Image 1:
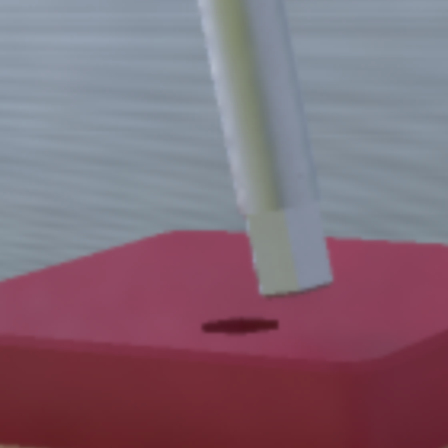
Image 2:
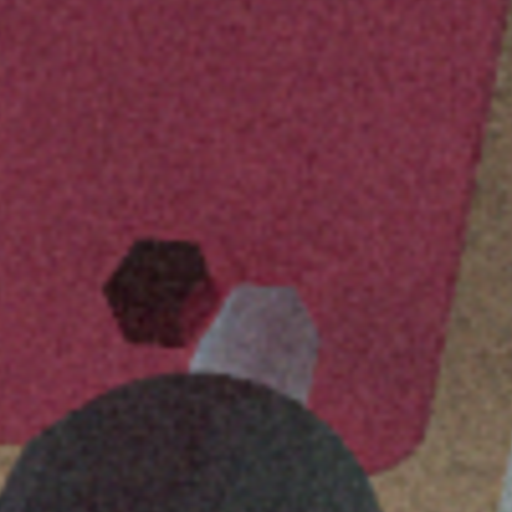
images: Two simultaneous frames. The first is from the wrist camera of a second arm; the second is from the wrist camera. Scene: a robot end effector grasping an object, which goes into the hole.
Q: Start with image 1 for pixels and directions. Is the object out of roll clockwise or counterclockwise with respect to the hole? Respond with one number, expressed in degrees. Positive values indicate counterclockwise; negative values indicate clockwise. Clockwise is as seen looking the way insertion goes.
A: 5
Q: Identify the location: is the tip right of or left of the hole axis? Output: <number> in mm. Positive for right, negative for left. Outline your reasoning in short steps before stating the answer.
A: Tip at [296, 291], hole at [240, 325]
Gap along the axis ≈ 4.9 mm
Pushed straight in, it lands at [298, 332]
Its miss has a component of 58.0 px right
Scale that way ≈ 8.55 px/mm
Offset = 58.0 / 8.55 = 6.8 mm
Answer: 6.8
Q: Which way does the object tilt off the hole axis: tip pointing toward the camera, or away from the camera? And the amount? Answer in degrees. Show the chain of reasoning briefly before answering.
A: If it were straight, the object would be seen about 79° from end-on
It's seen about 84° from end-on
Its rear end leans 84 - 79 = 5° away from the camera, so its tip points toward the camera
Answer: 5° toward
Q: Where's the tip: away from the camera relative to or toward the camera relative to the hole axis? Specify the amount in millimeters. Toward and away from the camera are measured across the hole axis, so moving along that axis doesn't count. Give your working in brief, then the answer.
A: Image 1: tip at [296, 291], hole at [240, 325]
Image 2: tip at [263, 334], hole at [161, 293]
Let g be the gap along the axis, d the offset away from image 1's camera, and s the offset to the right in image 1
s ≈ 6.8 mm
In image 1 it looks 3.8 mm out along the axis: 0.98 g + 0.2 d = 3.8
In image 2 it looks 4.6 mm out along the axis: 0.27 g - 0.93 d - 0.26 s = 4.6
Solving: g = 5.0 mm, d = -5.4 mm
Answer: 5.4 mm toward
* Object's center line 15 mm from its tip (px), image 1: [272, 163]
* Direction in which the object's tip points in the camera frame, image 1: [0.18, 0.97, 0.16]
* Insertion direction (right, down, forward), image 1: [0.03, 0.97, 0.23]
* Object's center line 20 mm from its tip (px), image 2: [240, 411]
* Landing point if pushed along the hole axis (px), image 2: [259, 317]
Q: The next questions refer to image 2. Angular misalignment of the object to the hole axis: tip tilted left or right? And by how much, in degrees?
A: 9° right
